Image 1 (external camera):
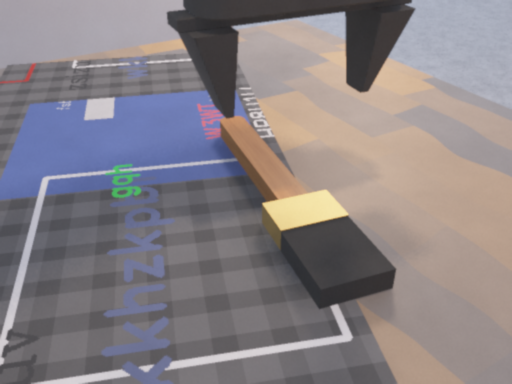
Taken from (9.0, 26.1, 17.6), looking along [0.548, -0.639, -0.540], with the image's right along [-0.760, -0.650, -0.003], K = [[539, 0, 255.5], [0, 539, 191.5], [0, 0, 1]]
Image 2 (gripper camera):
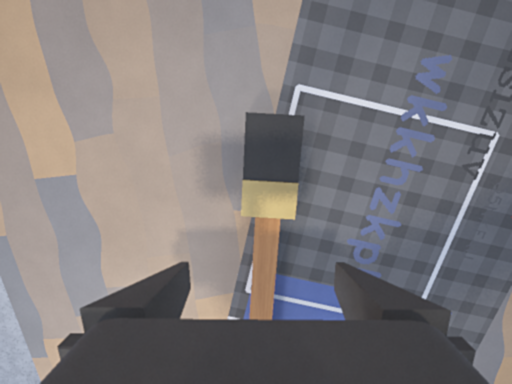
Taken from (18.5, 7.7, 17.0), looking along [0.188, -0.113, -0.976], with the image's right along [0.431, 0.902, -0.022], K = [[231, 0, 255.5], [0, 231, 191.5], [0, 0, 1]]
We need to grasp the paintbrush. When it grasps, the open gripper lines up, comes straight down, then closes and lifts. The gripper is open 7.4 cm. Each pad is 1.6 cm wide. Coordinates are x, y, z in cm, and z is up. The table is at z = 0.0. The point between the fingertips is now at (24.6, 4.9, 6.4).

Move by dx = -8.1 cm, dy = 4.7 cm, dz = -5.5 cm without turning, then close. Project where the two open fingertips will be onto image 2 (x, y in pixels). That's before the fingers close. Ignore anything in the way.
(217, 100) and (330, 98)

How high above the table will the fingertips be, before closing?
0.9 cm

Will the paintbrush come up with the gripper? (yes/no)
no

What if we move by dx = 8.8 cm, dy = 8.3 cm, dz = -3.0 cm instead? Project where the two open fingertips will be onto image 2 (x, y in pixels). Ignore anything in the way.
(373, 310) and (485, 310)

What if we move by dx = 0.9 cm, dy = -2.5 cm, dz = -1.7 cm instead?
(169, 286) and (291, 287)

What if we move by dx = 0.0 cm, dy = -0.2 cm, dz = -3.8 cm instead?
(204, 244) and (314, 244)

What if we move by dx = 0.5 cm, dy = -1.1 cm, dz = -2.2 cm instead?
(189, 267) and (309, 267)
